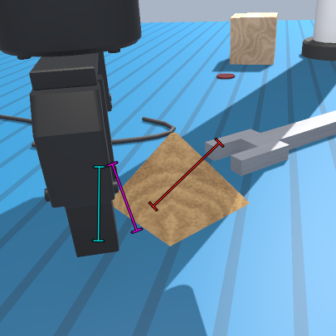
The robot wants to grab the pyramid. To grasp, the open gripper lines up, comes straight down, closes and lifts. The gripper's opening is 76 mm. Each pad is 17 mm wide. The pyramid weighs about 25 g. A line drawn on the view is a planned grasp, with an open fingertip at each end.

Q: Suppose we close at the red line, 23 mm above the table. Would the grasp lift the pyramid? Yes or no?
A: No
